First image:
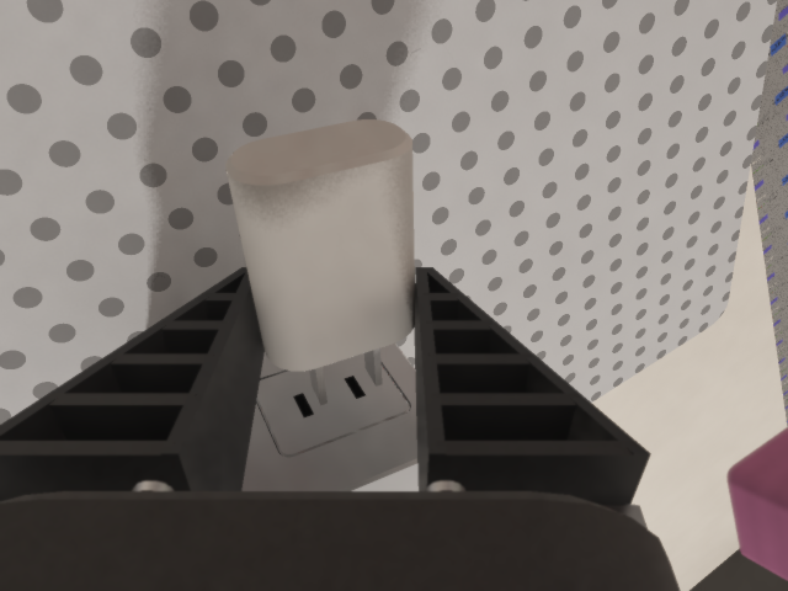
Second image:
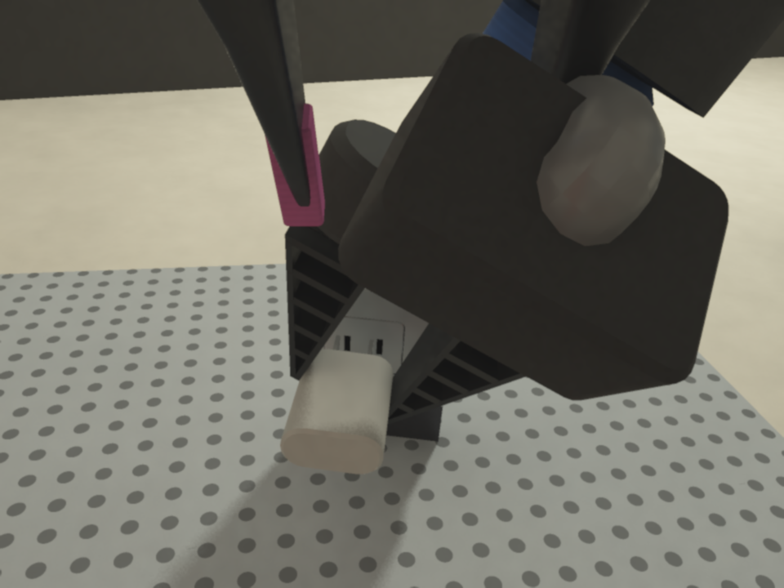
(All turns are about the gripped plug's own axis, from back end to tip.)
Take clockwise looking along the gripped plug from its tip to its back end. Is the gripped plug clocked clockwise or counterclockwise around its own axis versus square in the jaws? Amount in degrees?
clockwise, 24°
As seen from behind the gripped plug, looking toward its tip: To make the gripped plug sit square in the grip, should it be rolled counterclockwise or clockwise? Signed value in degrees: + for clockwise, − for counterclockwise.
24
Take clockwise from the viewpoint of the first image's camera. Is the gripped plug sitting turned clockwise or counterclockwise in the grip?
counterclockwise
